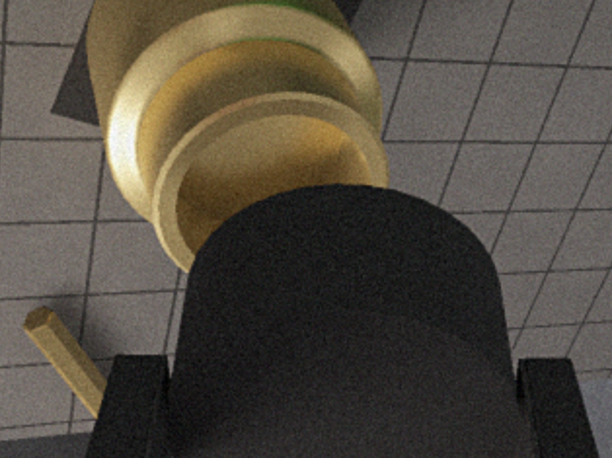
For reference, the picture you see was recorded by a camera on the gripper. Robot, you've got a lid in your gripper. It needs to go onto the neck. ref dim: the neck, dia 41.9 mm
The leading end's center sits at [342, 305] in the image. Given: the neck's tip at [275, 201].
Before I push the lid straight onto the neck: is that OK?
No. Tilt the lid's rear end 16.2 degrees to the right, pivoting on its leading end. Shift the lid 3.7 mm to the left and 3.2 mm further from the camera. Then push it straight on.
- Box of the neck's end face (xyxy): [158, 99, 385, 290]
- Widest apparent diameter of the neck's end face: 234 px
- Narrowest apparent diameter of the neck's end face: 184 px
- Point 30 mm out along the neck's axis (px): [320, 316]
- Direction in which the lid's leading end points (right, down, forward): [0.02, -0.67, 0.74]
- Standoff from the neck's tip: 33.0 mm
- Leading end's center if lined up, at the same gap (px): [325, 329]
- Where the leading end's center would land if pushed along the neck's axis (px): [289, 179]
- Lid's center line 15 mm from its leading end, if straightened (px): [372, 376]
